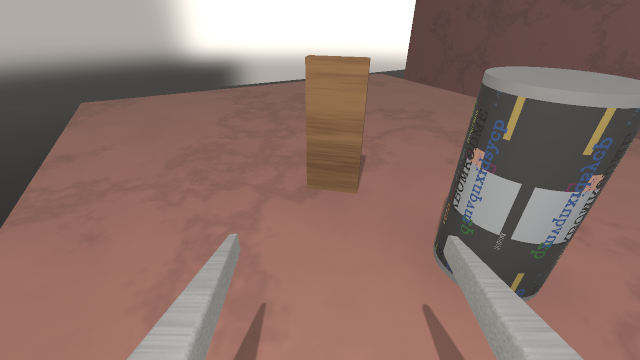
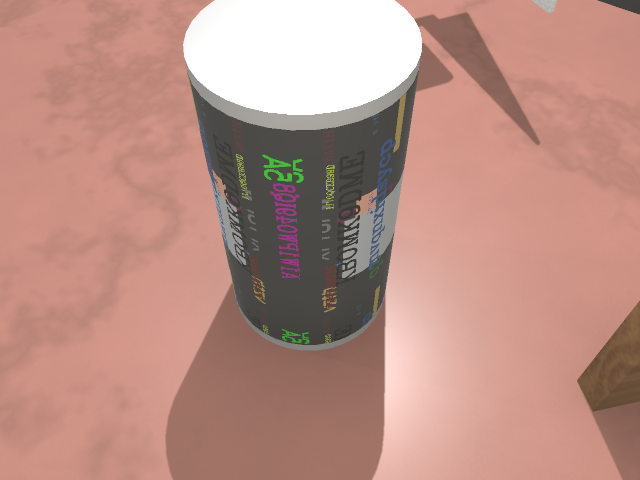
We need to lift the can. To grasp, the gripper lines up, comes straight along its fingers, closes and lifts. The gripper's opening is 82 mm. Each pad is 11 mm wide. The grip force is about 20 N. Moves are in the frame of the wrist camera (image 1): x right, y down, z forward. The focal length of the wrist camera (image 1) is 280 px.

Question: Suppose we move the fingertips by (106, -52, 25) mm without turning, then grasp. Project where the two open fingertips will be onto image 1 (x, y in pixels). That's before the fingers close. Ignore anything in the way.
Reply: (471, 124) and (639, 126)

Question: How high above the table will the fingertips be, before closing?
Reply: 101 mm

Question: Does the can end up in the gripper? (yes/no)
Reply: yes
